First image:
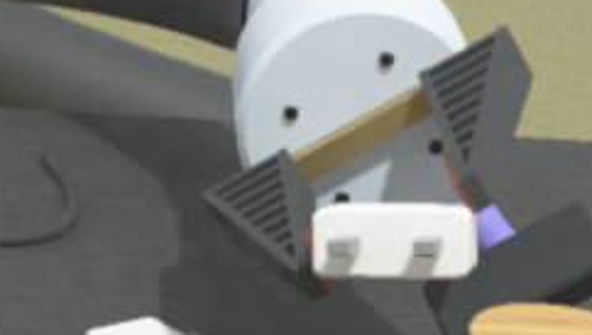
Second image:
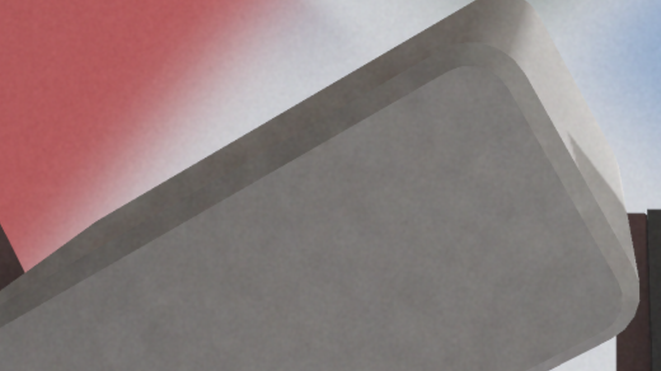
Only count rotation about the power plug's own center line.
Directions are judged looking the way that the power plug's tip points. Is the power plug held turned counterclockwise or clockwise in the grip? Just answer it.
Counterclockwise
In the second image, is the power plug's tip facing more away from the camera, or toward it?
Away
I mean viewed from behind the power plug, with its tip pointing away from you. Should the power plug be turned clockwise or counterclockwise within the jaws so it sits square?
Clockwise
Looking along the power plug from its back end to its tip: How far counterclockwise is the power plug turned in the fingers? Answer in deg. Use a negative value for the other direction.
28
